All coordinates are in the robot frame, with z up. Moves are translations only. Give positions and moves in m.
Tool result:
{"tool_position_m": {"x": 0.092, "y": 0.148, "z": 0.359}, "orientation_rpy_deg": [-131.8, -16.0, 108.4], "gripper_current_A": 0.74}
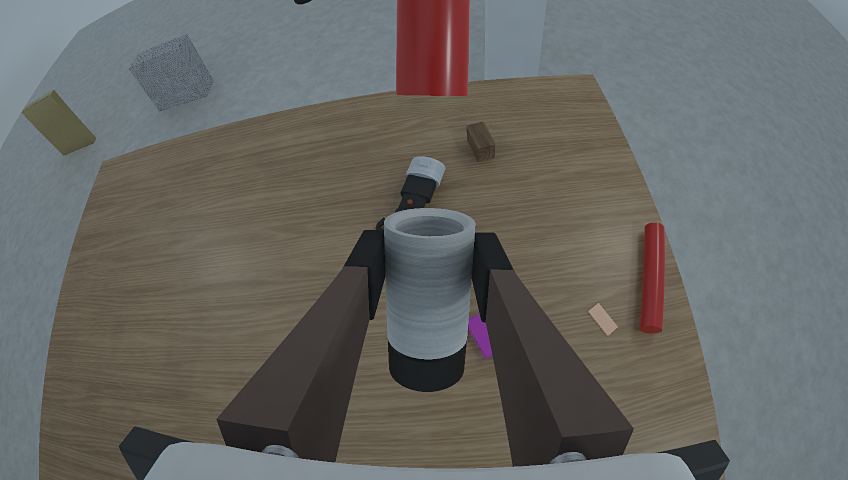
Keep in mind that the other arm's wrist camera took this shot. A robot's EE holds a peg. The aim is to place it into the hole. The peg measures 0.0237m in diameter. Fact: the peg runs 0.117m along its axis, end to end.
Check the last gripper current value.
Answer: 0.74 A
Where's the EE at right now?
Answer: {"x": 0.092, "y": 0.148, "z": 0.359}
